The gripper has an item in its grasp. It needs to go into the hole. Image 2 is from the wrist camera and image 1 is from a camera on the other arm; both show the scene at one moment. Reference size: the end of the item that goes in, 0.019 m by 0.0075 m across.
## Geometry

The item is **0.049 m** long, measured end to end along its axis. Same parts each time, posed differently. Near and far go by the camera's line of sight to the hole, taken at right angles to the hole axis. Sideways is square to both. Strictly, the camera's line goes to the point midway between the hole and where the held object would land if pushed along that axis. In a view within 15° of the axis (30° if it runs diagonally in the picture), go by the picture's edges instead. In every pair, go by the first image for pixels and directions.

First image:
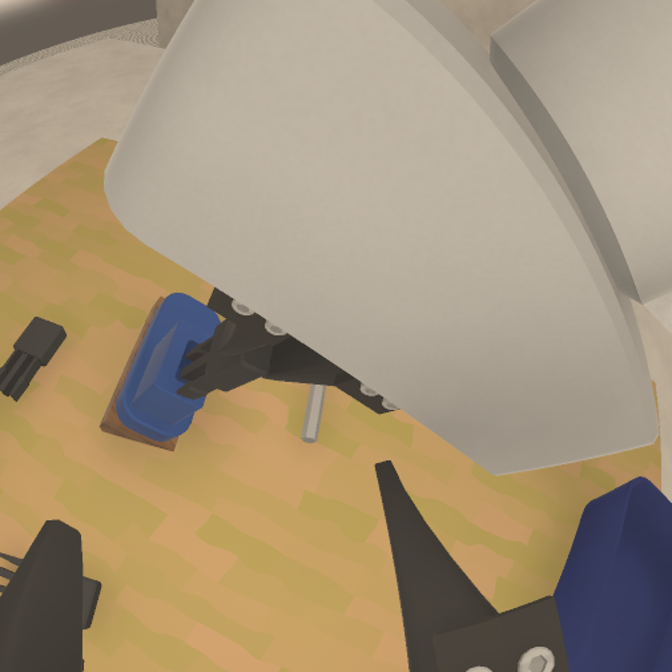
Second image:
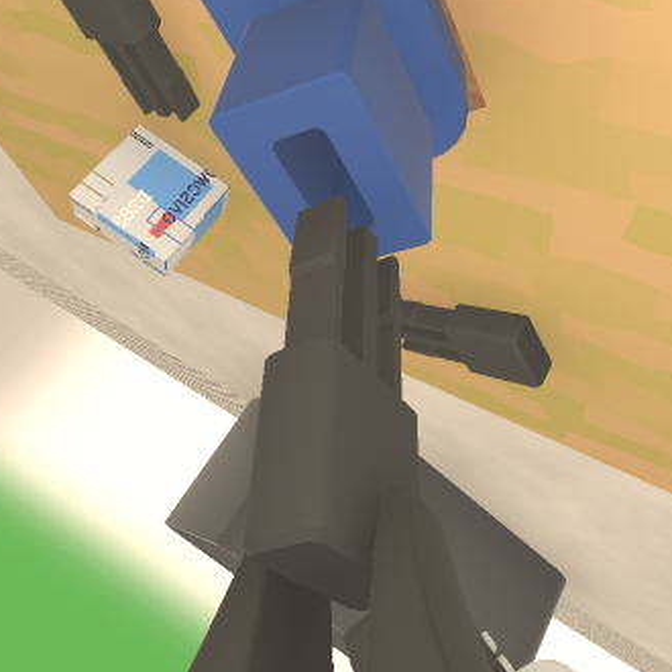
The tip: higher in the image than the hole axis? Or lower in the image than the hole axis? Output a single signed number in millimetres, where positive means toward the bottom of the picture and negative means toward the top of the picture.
4
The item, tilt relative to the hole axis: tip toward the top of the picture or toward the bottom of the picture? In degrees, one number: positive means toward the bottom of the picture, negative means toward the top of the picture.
-4
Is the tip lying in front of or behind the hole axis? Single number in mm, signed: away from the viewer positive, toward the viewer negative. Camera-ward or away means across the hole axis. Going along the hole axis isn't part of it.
-7
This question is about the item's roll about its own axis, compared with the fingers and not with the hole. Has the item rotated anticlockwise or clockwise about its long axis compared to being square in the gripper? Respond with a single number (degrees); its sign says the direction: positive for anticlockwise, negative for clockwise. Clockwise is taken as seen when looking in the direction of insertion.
7
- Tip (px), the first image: (189, 376)

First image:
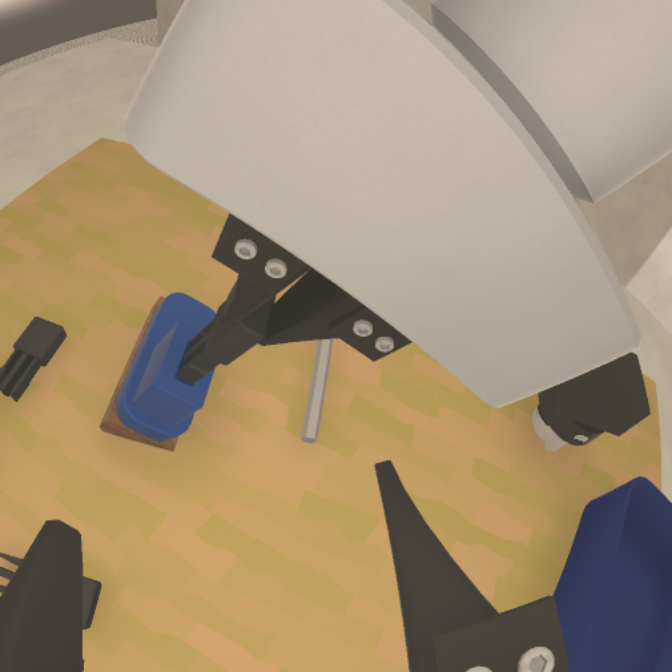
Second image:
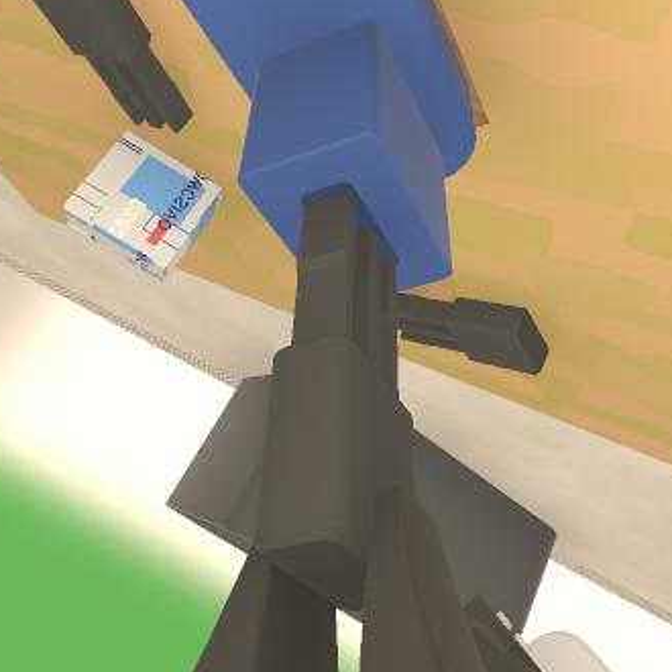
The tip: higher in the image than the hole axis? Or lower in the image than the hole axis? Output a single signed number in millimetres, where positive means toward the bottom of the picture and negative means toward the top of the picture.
0
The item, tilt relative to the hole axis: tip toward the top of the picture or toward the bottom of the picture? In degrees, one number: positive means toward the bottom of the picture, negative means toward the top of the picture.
0
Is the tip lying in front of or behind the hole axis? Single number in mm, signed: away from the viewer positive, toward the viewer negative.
0
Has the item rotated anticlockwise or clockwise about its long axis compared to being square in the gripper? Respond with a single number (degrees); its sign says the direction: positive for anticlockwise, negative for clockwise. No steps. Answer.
0
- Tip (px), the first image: (191, 361)
